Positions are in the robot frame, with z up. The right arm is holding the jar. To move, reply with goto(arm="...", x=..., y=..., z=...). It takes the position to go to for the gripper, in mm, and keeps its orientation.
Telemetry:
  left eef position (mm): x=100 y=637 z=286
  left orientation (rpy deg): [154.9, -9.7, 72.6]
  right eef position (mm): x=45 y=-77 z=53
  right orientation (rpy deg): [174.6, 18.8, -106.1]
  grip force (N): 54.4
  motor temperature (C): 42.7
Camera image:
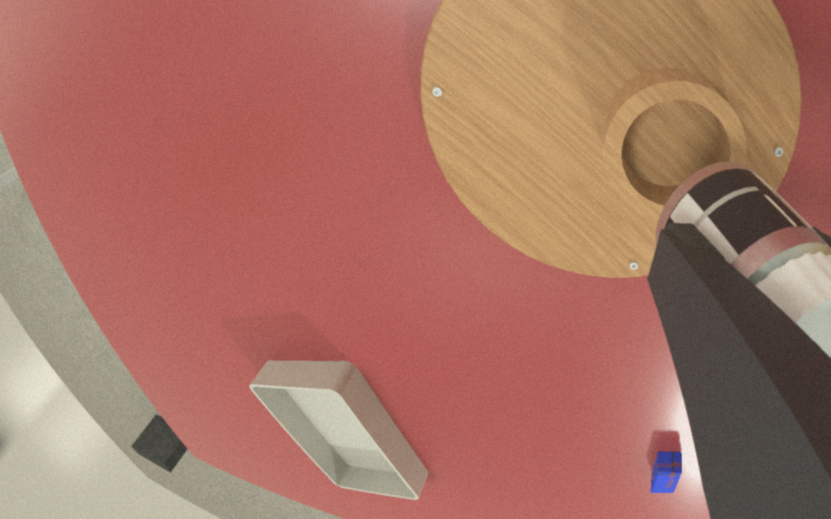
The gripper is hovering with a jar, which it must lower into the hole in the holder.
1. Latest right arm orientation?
[174.6, 18.8, -106.1]
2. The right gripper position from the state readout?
x=45 y=-77 z=53
